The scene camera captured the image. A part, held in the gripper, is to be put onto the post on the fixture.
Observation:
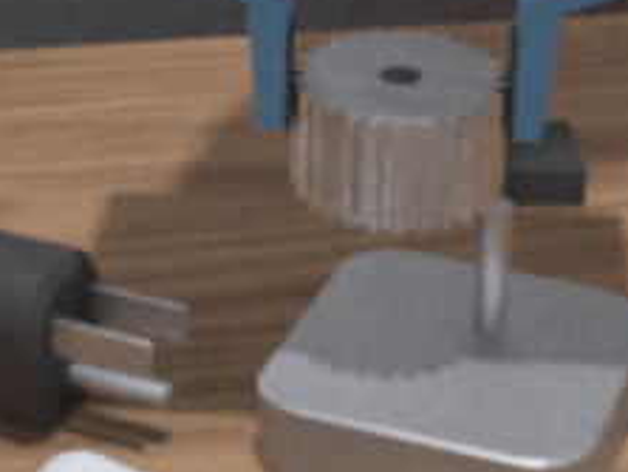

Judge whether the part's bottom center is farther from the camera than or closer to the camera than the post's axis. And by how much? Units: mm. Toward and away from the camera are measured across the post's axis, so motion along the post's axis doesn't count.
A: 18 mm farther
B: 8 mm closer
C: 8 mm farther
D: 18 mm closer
B
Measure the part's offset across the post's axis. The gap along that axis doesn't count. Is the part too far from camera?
No
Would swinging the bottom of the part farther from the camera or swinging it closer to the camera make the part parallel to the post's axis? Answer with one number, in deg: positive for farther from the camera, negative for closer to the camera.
-2.3
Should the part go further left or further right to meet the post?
right
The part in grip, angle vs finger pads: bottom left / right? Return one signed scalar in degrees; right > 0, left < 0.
0.2
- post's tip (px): (496, 204)
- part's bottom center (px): (396, 180)
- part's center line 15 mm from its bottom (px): (399, 100)
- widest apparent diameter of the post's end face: 34 px
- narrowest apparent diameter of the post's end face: 16 px
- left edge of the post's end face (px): (478, 203)
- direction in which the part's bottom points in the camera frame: [-0.02, 0.91, 0.41]
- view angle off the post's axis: 62.4 degrees
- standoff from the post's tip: 8 mm
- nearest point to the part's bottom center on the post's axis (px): (498, 163)
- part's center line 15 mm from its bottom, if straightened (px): (399, 98)
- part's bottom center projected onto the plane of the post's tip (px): (395, 221)
